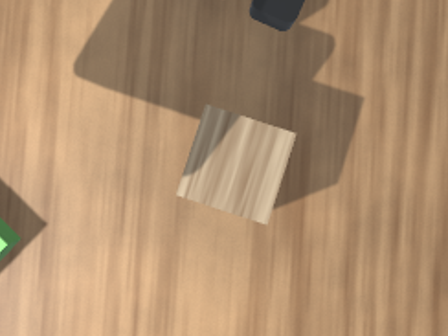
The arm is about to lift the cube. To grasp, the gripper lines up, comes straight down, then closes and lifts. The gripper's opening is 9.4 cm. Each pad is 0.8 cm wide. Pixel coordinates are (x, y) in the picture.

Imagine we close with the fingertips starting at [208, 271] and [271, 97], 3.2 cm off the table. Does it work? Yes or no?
Yes
